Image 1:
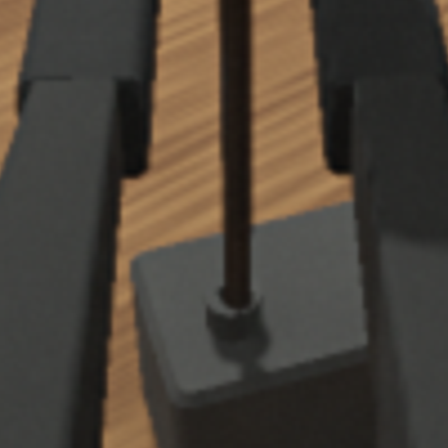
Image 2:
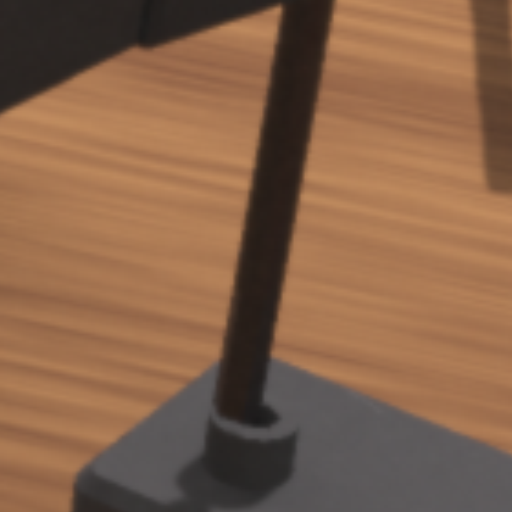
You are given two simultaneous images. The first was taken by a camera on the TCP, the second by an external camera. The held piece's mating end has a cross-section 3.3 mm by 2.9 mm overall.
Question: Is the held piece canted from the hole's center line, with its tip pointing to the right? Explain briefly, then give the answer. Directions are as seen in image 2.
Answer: Tip at (235, 412)
20 mm back along its center line: (281, 155)
If it were straight, that would be at (272, 151)
The difference has a component of 9.1 px to the right
At about 15.49 px/mm, that's 9.1 / 15.49 = 0.6 mm
Its back end leans asin(0.6 / 20) = 2° that way, so its tip points to the left
So: no
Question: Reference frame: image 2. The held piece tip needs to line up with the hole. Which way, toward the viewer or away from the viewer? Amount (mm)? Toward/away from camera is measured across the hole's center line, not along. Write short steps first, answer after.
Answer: Image 2: tip at (235, 412), hole at (254, 415)
Image 1: tip at (238, 301), hole at (232, 293)
Let g be the gap along the axis, d the offset away from image 2's camera, and s the offset to the right in image 2
s ≈ -1.3 mm
In image 2 it looks 0.0 mm out along the axis: 0.85 g + 0.52 d = 0.0
In image 1 it looks 0.6 mm across the axis (right is positive): -0.63 d + 0.77 s = 0.6
Solving: g = 1.6 mm, d = -2.5 mm
So: 2.5 mm away
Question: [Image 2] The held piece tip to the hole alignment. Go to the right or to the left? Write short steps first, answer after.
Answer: Tip at (235, 412), hole at (254, 415)
Gap along the axis ≈ 1.5 mm
Pushed straight in, it lands at (232, 431)
Its miss has a component of 19.5 px to the left
Scale that way ≈ 14.99 px/mm
Offset = 19.5 / 14.99 = 1.3 mm
So: right
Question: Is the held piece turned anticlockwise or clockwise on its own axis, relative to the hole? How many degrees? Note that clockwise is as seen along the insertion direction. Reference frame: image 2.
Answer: Hard to tell from this view: somewhere between 21 deg clockwise and 12 deg anticlockwise. I'd look again from closer, or from another side.
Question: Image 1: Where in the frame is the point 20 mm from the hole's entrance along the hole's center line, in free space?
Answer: (224, 150)
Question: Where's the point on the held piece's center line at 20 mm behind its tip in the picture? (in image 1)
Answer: (236, 155)
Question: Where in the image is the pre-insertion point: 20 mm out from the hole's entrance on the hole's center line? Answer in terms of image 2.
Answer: (292, 157)
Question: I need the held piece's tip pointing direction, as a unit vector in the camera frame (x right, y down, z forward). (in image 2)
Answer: [-0.10, 0.86, 0.50]
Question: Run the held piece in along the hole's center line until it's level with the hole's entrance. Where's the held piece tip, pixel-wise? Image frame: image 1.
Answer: (239, 312)
